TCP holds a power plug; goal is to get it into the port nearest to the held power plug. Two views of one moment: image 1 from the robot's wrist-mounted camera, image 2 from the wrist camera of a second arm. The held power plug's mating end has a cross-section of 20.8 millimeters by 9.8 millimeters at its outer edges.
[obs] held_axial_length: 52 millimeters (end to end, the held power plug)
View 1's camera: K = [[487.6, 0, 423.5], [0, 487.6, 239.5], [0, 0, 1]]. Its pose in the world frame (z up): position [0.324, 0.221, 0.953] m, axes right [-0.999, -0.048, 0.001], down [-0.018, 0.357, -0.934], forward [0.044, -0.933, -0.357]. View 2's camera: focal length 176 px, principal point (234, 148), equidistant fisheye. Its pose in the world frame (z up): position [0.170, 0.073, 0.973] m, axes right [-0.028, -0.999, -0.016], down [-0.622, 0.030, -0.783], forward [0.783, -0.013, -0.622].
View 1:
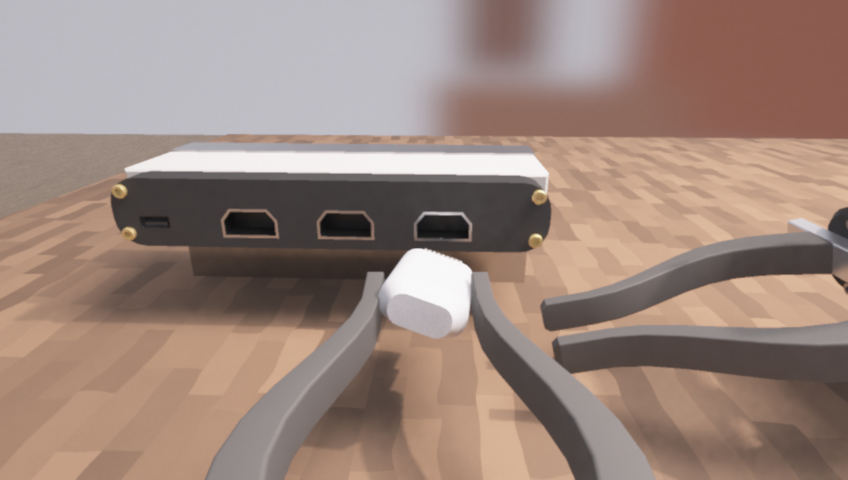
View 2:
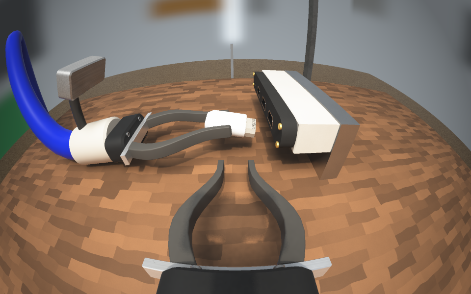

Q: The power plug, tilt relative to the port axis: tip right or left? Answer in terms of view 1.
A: Right
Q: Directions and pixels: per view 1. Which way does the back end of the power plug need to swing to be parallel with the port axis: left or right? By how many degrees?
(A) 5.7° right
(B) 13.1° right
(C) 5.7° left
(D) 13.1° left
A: A
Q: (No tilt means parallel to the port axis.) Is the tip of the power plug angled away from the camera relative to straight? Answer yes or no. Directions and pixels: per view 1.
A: yes
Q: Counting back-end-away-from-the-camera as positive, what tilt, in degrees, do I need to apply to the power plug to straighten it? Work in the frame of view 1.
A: 8.0 degrees
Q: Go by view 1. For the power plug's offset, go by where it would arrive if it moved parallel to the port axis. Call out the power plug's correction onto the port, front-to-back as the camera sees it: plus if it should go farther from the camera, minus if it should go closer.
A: -10.8 mm
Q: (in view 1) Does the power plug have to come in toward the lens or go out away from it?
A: in
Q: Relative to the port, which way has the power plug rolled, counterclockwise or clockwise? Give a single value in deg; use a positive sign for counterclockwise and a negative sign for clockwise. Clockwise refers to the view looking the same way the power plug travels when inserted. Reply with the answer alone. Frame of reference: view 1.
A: -17.1
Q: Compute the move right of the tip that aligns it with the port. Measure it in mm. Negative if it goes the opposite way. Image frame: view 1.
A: 0.8
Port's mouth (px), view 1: (442, 226)
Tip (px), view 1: (439, 266)
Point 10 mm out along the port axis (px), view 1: (442, 235)
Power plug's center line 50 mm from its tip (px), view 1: (420, 313)
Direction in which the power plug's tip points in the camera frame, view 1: [0.14, -0.22, 0.97]
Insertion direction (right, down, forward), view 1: [0.04, -0.36, 0.93]
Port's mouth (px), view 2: (270, 118)
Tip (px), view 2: (255, 127)
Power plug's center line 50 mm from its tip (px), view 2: (208, 120)
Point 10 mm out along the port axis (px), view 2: (260, 118)
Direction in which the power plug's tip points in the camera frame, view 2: [0.99, 0.14, 0.03]
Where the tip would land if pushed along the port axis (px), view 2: (269, 126)
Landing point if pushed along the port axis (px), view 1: (440, 251)
